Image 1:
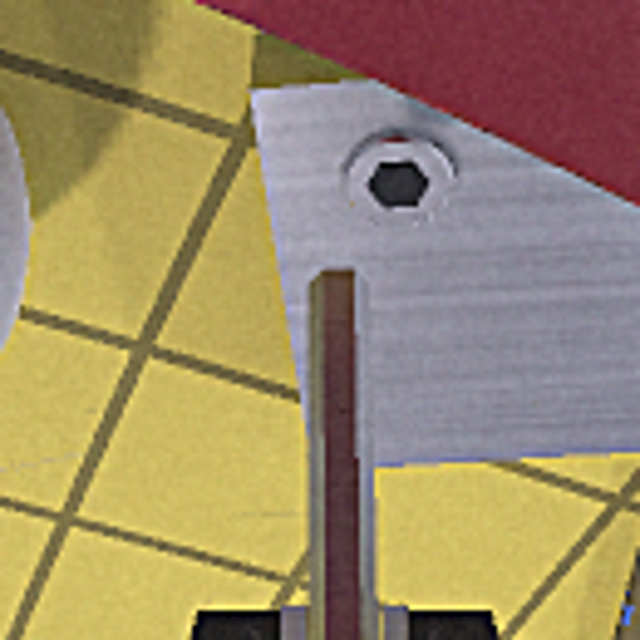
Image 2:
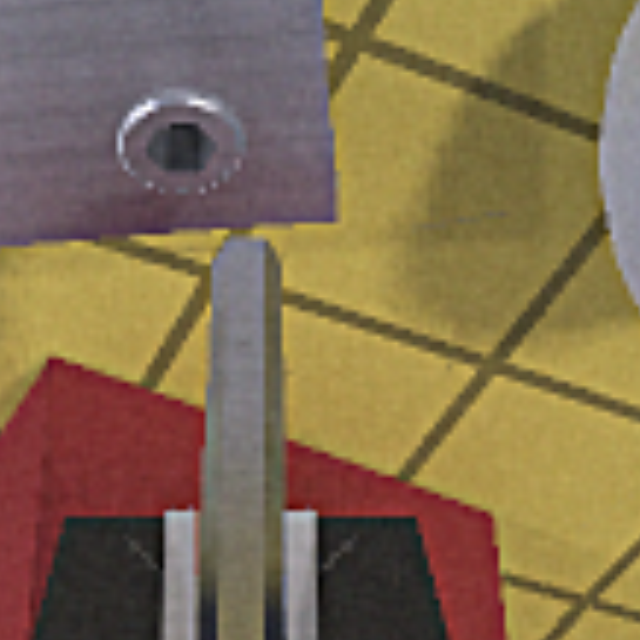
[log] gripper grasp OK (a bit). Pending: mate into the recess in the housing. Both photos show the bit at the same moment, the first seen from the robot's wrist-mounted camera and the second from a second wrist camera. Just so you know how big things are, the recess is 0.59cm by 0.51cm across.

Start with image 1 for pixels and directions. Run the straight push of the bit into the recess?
No. Swing the bit's back end 11.9 deg to the near side, pivoting on its tip. Roll it 5.7 deg counterclockwise, as seen from its back end. Move the bit 5.3 mm right. Then guide it straight in.
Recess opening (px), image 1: (398, 184)
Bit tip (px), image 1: (338, 282)
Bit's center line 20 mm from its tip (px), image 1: (341, 485)
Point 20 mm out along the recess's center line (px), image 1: (404, 328)
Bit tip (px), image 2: (247, 260)
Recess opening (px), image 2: (180, 148)
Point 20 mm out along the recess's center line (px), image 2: (174, 324)
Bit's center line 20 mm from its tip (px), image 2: (244, 417)
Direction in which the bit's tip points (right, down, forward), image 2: [0.01, -0.67, 0.74]
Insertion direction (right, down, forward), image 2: [0.00, -0.81, 0.59]
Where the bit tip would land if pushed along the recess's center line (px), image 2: (247, 144)
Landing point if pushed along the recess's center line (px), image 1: (338, 188)
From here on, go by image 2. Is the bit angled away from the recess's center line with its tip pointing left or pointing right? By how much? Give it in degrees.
0.9 deg right
